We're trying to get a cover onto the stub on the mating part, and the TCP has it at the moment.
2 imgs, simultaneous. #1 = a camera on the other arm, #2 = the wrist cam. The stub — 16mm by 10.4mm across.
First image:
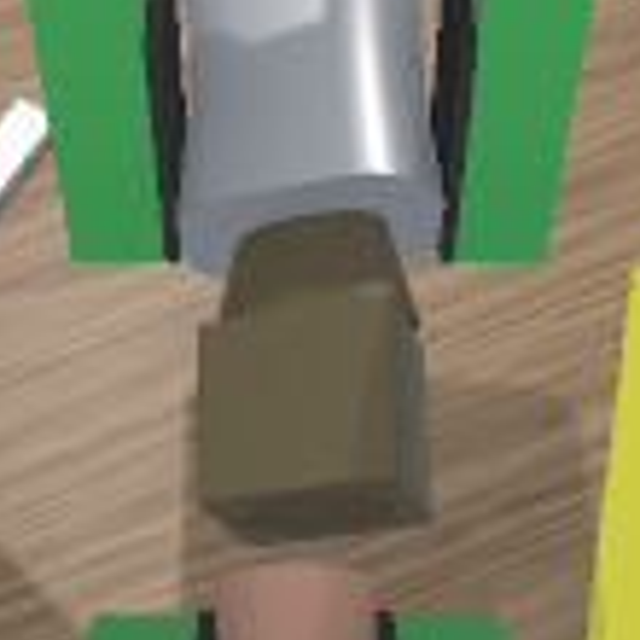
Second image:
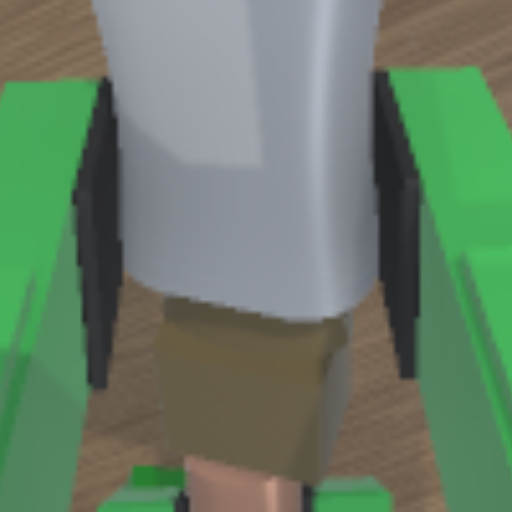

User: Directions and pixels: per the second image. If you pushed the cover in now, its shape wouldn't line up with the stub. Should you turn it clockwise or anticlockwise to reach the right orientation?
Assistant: Turn it anticlockwise.
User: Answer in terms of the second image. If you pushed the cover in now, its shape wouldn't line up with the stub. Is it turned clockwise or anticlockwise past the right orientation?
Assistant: It's turned clockwise past it.
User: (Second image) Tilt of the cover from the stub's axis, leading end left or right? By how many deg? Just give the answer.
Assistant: Right, 1°
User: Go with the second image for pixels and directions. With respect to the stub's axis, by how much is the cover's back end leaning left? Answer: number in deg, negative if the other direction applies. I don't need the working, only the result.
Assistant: +1
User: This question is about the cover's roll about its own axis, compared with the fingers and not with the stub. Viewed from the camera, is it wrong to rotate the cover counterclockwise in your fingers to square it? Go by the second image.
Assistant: No
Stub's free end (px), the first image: [295, 580]
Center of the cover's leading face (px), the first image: [318, 515]
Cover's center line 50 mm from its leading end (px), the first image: [307, 107]
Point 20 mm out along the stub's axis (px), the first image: [293, 403]
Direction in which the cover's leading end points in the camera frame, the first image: [0.03, 0.96, -0.29]
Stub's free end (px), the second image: [242, 451]
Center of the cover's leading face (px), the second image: [259, 418]
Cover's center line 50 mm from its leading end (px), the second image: [244, 140]
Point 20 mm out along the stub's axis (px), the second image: [237, 358]
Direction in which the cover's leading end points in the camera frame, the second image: [0.01, 0.79, 0.62]
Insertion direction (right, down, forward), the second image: [0.00, 0.79, 0.62]
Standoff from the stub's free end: 7.2 mm
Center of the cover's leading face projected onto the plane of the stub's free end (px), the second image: [260, 450]
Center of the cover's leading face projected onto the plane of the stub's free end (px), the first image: [319, 580]
